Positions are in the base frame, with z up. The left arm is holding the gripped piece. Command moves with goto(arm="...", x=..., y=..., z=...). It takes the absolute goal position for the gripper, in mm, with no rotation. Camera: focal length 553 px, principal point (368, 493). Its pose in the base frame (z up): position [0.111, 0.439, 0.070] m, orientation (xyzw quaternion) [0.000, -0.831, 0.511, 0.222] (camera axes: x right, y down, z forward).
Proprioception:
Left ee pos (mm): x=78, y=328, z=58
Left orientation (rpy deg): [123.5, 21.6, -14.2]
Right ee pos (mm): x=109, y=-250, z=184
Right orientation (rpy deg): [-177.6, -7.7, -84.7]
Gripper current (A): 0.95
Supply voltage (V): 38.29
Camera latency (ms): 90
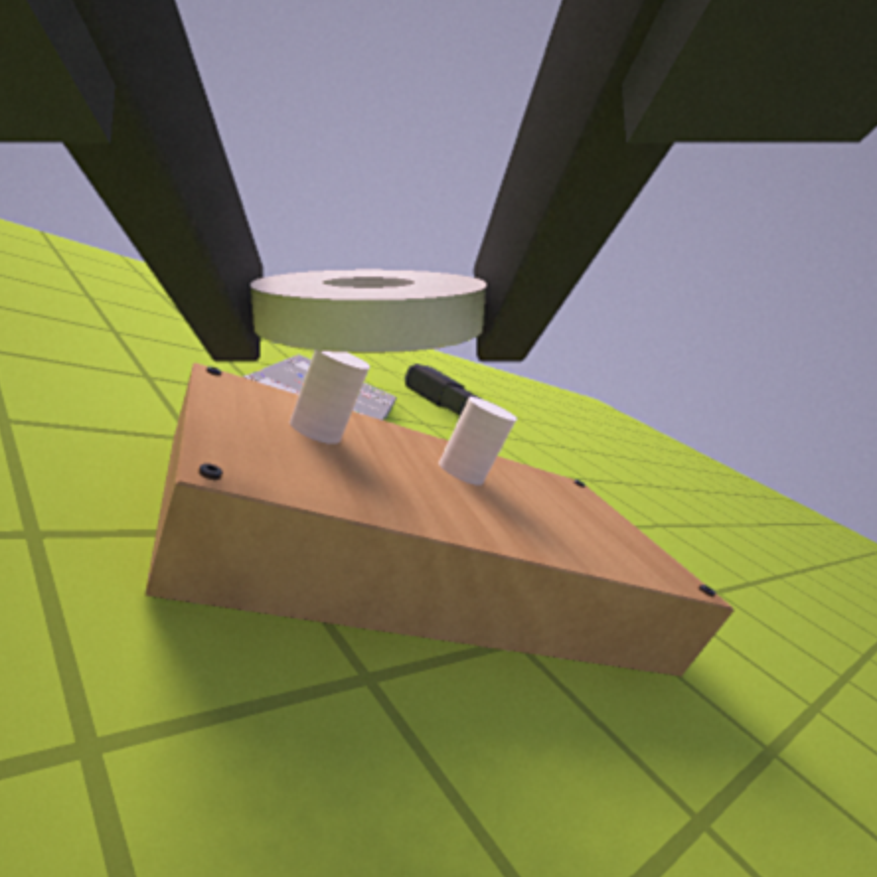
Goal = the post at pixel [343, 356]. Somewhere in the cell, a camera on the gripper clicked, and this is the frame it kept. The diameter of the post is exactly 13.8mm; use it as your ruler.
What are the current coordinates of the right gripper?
x=109, y=-250, z=184

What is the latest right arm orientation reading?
[-177.6, -7.7, -84.7]
